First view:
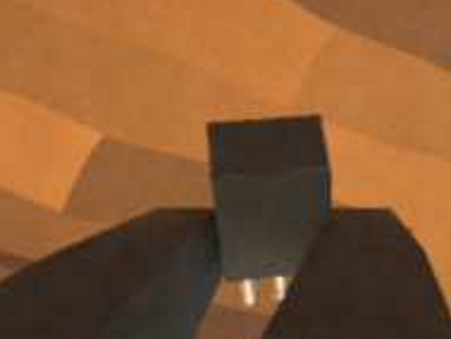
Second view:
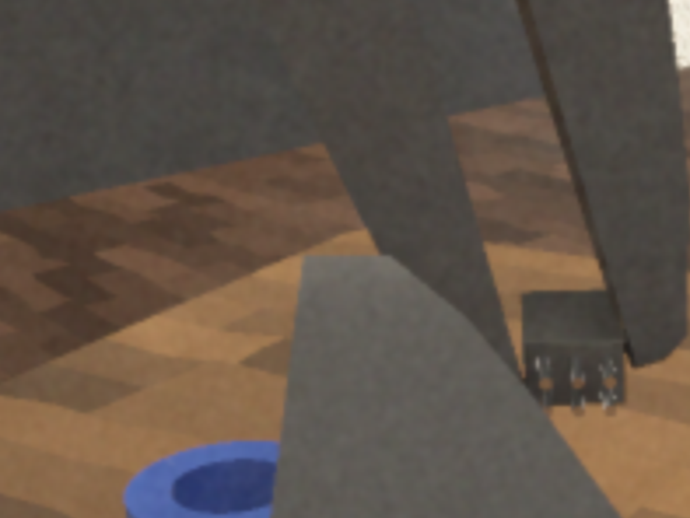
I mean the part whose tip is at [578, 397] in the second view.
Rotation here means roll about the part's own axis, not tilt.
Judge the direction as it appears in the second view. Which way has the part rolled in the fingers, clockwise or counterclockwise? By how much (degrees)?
clockwise, 13°
